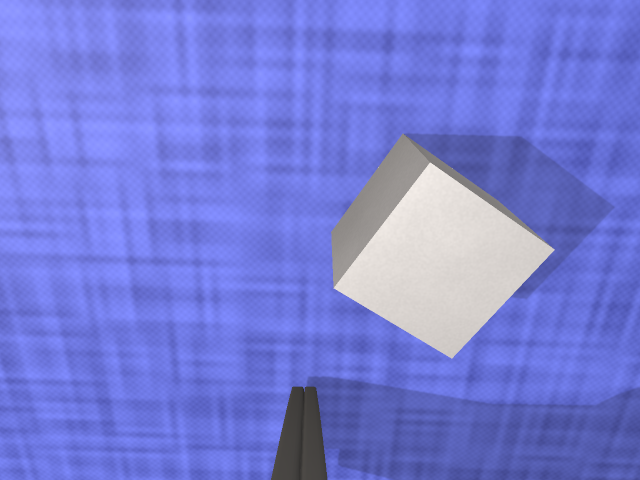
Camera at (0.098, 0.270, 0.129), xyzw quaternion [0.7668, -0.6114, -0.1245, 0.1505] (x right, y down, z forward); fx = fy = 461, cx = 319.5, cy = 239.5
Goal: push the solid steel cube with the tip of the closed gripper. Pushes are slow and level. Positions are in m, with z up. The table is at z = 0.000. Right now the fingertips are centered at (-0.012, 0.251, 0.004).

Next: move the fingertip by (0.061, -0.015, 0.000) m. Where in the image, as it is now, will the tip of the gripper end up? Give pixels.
(396, 249)

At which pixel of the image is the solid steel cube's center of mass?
(425, 239)

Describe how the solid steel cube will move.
It slides along with almost no turn.

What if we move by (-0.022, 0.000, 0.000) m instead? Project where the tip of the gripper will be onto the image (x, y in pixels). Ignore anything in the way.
(291, 447)
